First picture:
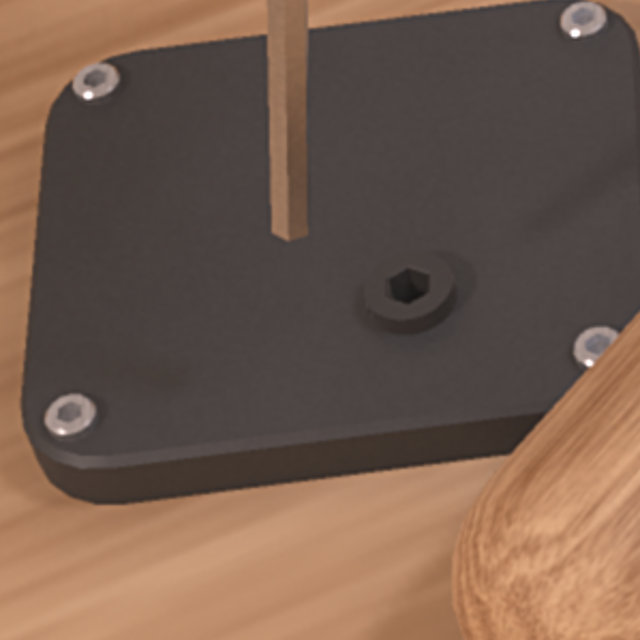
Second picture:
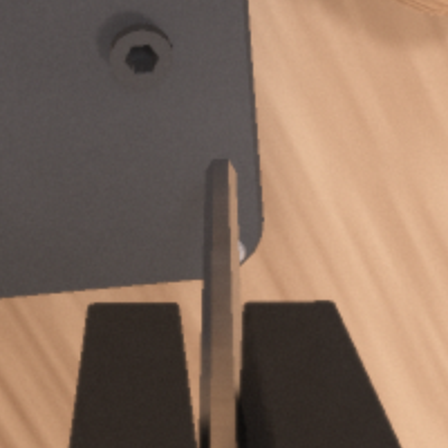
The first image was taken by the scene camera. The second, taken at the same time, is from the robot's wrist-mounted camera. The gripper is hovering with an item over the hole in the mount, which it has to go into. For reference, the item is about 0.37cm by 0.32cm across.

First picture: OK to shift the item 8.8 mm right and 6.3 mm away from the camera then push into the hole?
Not yet. Swing the item's back end 11.6° left and 2.3° toward the camera, pivoting on its leading end. Turn it 5.7° counterclockwise, as seen from its back end. Then make that move, and guide it straight in.
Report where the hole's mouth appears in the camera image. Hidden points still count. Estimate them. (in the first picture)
[408, 284]
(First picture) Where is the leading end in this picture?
[291, 228]
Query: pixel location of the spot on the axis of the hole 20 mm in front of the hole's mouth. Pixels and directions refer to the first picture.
[368, 148]
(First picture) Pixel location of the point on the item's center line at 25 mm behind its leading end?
[287, 22]
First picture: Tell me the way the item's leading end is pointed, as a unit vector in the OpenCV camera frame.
[-0.11, 0.76, 0.65]
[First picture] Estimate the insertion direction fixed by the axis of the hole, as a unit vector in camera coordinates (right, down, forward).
[0.07, 0.69, 0.72]
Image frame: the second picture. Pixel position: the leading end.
[220, 170]
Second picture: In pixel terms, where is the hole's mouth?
[141, 59]
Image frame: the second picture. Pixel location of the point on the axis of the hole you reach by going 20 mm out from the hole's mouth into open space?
[149, 128]
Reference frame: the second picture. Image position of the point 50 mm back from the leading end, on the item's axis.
[221, 358]
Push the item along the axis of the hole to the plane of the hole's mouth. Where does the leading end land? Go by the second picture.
[205, 101]
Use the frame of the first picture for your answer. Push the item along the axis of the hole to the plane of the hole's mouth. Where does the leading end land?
[332, 360]
